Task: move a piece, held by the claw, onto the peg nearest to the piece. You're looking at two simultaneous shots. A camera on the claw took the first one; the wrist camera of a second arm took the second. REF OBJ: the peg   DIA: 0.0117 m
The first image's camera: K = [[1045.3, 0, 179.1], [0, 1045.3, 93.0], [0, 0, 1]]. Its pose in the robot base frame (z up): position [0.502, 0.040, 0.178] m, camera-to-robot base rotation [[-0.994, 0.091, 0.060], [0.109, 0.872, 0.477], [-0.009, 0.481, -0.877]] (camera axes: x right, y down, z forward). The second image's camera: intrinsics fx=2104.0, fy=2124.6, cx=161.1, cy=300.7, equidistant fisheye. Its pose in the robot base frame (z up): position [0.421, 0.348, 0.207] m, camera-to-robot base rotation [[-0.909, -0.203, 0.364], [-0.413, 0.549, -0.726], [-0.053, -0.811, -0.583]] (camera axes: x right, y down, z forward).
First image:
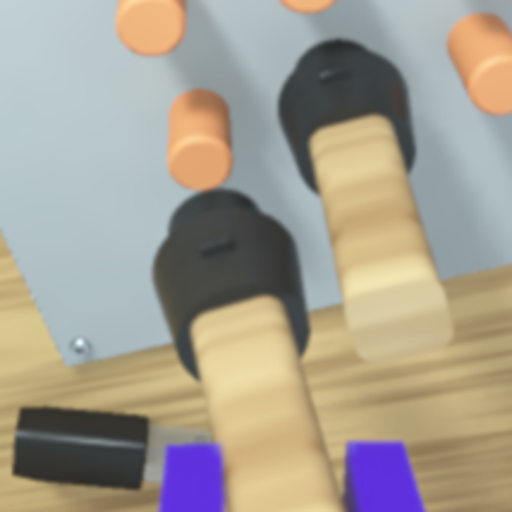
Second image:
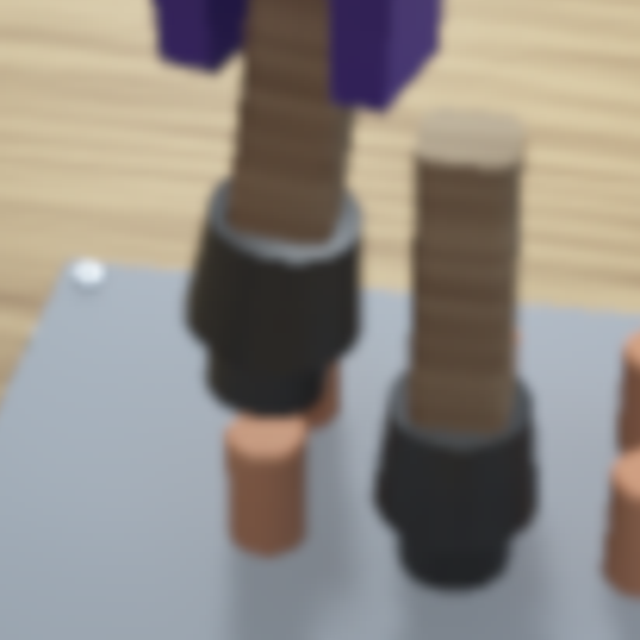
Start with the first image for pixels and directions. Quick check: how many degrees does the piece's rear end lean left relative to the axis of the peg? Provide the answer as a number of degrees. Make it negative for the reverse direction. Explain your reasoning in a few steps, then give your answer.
Leading end at (215, 228)
50 mm back along its center line: (273, 457)
If it were straight, that would be at (224, 463)
The difference has a component of 49.7 px right
At about 7.91 px/mm, that's 49.7 / 7.91 = 6.3 mm
Its rear end leans asin(6.3 / 50) = 7° that way, so its leading end points left
Final answer: -7

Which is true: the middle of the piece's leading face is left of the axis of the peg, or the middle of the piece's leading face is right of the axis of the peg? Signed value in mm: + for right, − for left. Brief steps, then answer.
Leading end at (215, 228), peg at (200, 165)
Gap along the axis ≈ 12.9 mm
Pushed straight on, it lands at (214, 185)
Its miss has a component of 13.5 px right
Scale that way ≈ 5.61 px/mm
Offset = 13.5 / 5.61 = 2.4 mm
Final answer: 2.4

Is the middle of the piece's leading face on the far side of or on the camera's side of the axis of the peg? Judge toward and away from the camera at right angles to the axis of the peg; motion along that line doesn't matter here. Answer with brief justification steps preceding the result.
The first image: leading end at (215, 228), peg at (200, 165)
The second image: leading end at (265, 380), peg at (265, 432)
Let g be the gap along the axis, d the offset away from the first image's camera, and s the offset to the right in the first image
s ≈ 2.4 mm
In the first image it looks 10.5 mm out along the axis: 0.54 g + 0.84 d - 0.01 s = 10.5
In the second image it looks 6.8 mm out along the axis: 0.77 g - 0.56 d - 0.29 s = 6.8
Solving: g = 12.8 mm, d = 4.3 mm
Final answer: Far side
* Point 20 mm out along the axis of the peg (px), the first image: (201, 233)
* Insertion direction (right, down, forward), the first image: [0.01, -0.48, 0.88]
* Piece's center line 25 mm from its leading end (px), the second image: (283, 229)
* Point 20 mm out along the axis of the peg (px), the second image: (262, 315)
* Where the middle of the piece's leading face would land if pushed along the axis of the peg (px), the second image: (267, 455)
